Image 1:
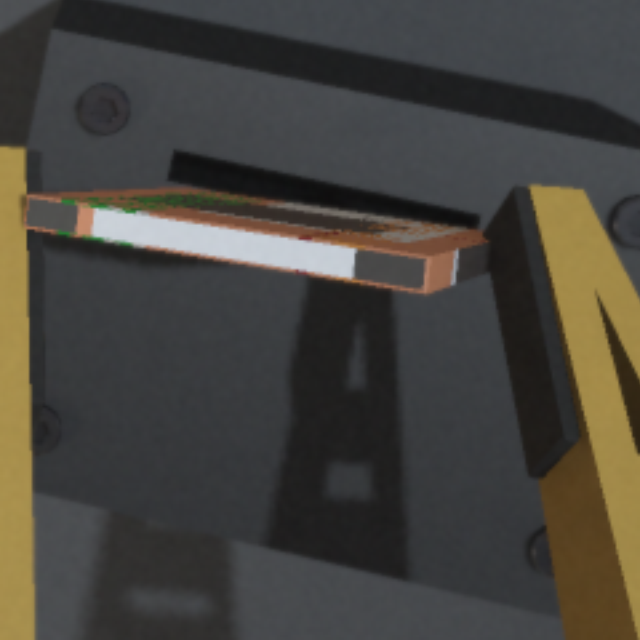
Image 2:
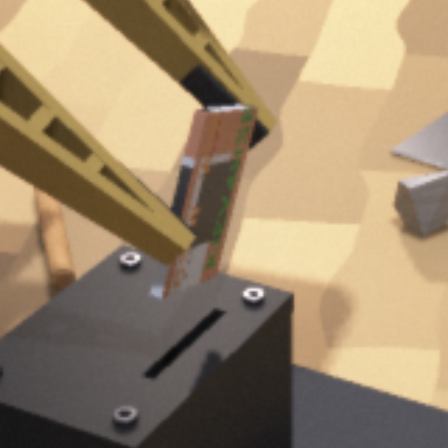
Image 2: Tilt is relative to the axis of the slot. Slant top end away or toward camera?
toward

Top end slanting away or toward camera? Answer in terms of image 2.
away

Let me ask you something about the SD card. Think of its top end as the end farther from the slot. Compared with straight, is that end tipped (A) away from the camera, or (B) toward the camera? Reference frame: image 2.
A

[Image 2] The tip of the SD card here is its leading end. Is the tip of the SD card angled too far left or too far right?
Too far left

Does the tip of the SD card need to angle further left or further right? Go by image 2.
Further right
